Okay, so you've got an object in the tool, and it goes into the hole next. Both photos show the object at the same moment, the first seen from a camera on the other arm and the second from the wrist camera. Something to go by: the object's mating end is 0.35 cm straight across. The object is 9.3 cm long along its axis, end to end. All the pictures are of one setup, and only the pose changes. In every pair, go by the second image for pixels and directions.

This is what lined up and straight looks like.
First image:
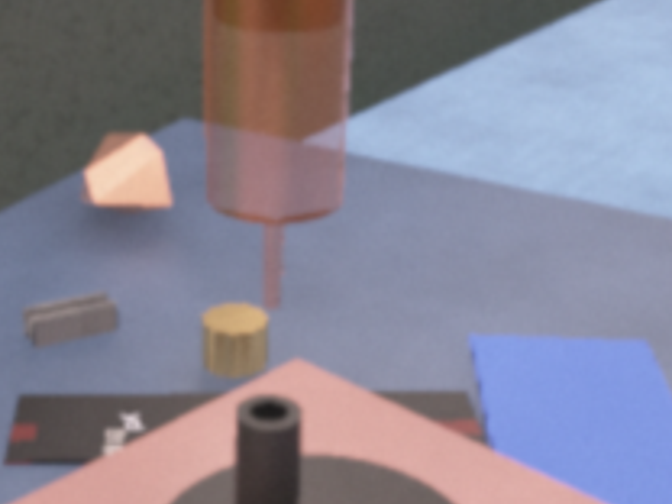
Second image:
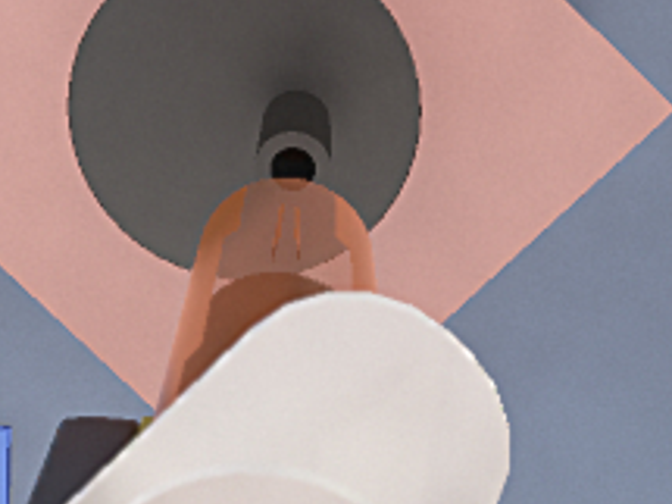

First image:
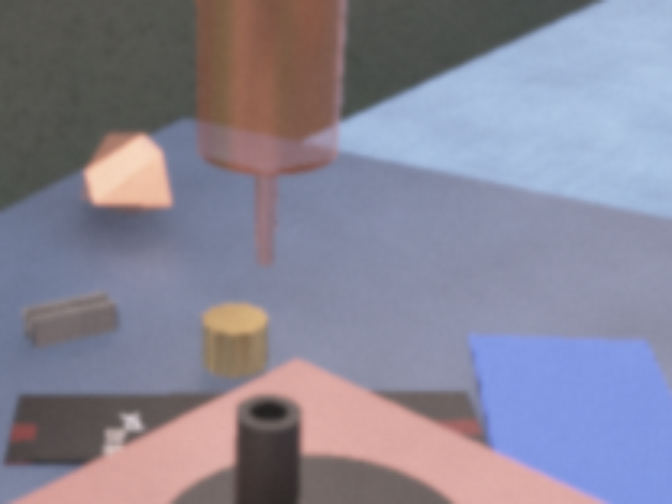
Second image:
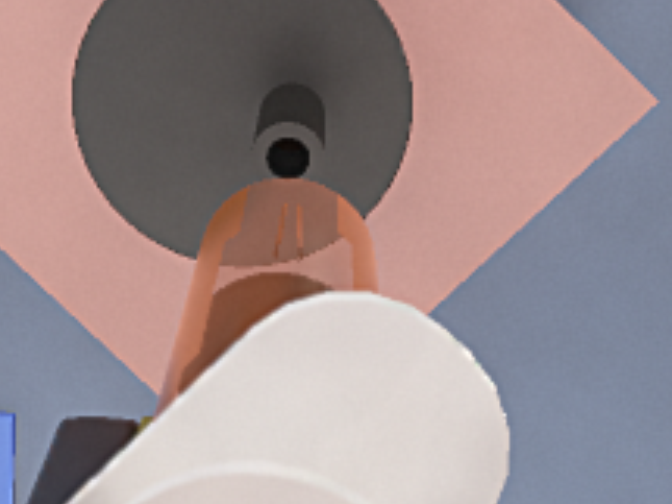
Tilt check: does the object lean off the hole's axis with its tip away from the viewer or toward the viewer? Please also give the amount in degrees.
0°
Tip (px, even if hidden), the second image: (291, 212)
